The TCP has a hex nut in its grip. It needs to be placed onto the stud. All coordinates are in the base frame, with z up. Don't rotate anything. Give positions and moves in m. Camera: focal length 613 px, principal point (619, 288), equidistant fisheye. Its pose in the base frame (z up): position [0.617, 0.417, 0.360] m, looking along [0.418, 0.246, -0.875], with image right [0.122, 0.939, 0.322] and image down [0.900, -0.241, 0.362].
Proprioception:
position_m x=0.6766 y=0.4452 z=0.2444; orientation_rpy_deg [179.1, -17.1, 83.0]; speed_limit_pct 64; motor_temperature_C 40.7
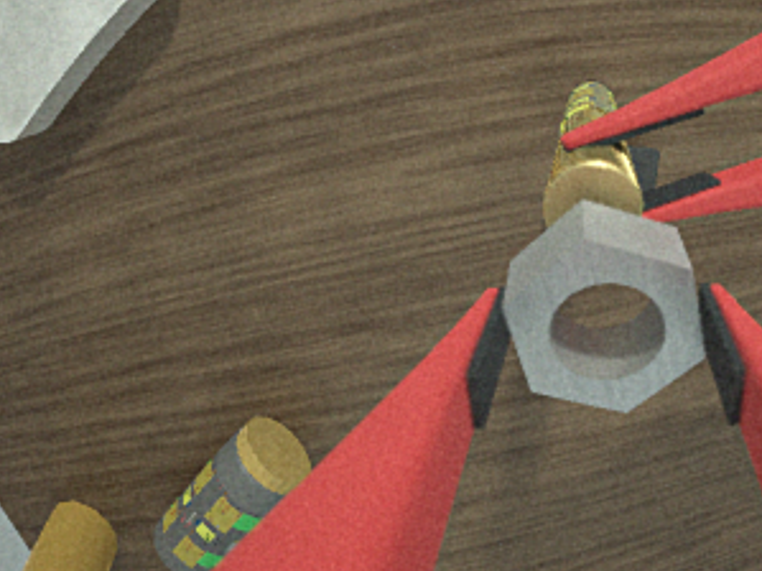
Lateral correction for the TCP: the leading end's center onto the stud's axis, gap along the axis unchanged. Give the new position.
x=0.6598 y=0.4454 z=0.2445

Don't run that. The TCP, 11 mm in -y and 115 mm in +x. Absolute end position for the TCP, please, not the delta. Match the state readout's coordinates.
x=0.7916 y=0.4342 z=0.2444
